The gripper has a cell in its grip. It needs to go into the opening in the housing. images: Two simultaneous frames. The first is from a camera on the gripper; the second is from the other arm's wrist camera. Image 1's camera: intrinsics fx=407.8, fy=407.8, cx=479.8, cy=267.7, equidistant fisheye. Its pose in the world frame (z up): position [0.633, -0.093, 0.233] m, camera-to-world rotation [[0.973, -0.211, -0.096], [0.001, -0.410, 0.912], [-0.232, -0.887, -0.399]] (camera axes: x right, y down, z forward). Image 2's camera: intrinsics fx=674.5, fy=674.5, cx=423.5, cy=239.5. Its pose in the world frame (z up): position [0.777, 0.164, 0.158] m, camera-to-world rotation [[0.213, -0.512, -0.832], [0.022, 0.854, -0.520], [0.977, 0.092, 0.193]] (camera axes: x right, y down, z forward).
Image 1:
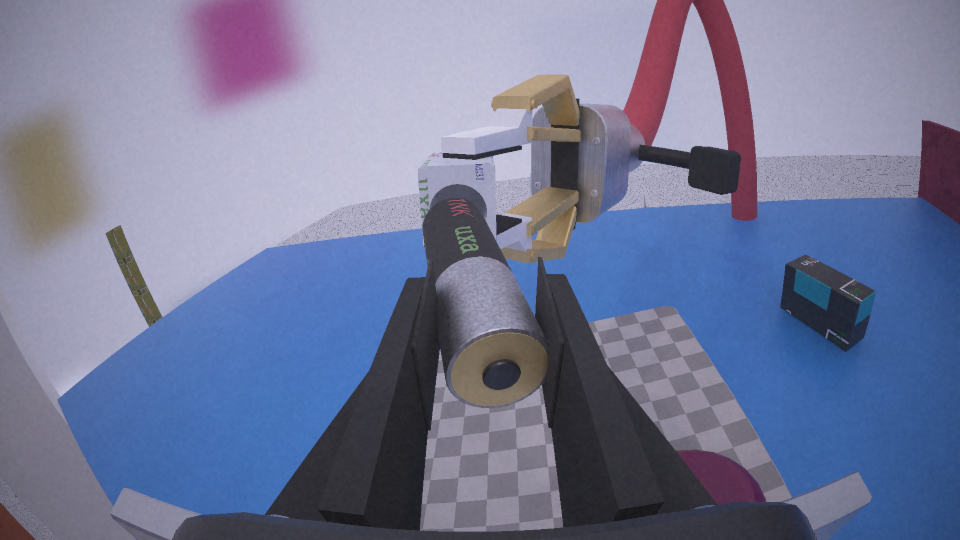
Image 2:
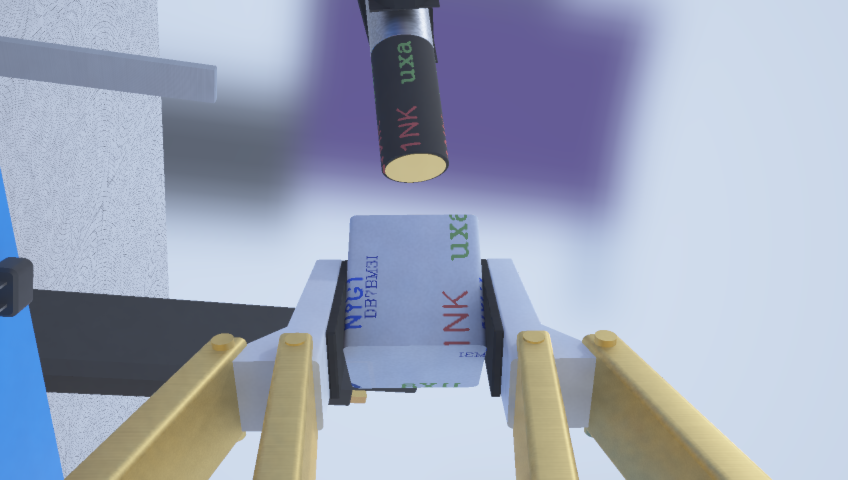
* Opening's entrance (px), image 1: [458, 212]
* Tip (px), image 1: [453, 227]
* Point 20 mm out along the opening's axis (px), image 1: [454, 228]
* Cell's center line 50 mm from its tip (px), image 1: [481, 312]
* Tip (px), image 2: [415, 168]
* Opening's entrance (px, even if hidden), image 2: [407, 243]
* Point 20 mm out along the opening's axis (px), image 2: [407, 186]
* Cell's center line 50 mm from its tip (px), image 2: [400, 35]
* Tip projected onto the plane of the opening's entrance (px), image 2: [416, 243]
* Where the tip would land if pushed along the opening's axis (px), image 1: [458, 206]
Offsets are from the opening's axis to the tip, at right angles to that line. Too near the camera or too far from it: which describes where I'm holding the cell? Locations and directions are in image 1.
Too near the camera.
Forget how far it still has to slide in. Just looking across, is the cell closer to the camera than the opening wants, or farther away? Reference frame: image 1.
closer
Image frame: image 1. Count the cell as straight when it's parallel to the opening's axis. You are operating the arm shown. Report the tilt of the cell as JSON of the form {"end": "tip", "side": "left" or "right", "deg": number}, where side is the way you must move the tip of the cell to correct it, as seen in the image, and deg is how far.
{"end": "tip", "side": "right", "deg": 11}
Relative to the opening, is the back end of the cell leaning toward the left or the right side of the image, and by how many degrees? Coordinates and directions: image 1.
Toward the right side, 11 degrees
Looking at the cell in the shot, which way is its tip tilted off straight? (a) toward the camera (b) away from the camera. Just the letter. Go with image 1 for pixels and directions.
a
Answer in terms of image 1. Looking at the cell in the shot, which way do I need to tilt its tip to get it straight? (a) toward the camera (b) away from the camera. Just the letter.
b
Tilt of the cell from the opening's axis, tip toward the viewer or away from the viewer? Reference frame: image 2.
Away
